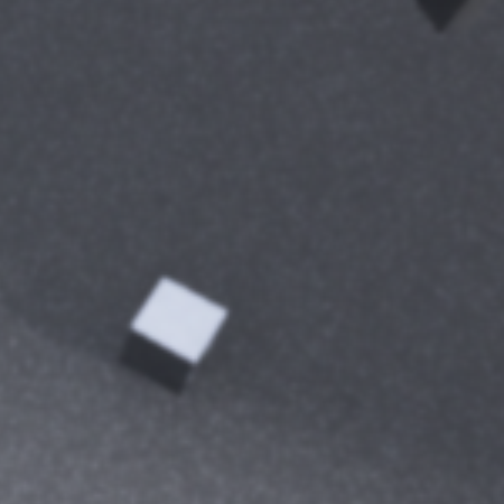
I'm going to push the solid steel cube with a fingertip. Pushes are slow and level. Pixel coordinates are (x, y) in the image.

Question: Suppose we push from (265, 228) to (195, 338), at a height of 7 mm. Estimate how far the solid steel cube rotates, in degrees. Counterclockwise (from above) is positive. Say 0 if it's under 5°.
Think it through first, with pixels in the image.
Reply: In the image, it goes mostly down.
The center of mass is at (171, 337). Projected to the push's height, it's at (169, 343).
The push's line passes right of the center of mass.
Pushing down, right of the center of mass, turns it clockwise.
Answer: -34
